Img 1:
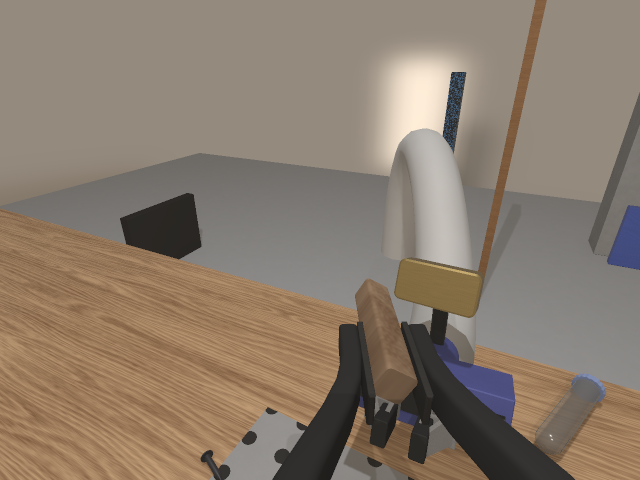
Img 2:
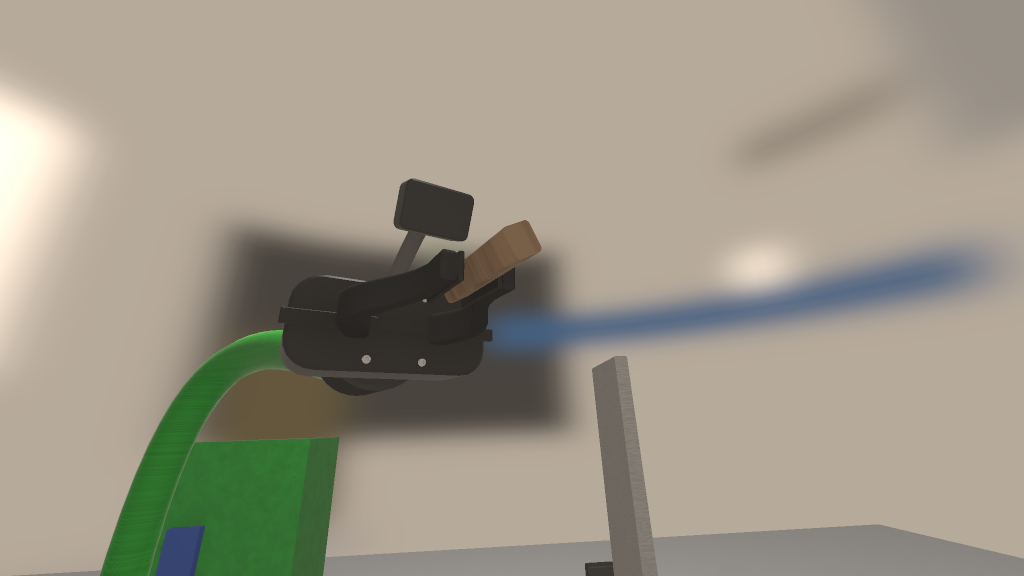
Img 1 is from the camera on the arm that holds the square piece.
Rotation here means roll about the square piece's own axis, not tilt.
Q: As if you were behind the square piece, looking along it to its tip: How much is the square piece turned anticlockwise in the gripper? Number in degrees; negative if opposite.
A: -30

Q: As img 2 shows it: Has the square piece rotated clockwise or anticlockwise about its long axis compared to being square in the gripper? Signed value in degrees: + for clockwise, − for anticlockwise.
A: -30

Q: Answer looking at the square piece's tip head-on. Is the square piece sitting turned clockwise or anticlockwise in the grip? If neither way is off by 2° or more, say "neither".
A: Anticlockwise
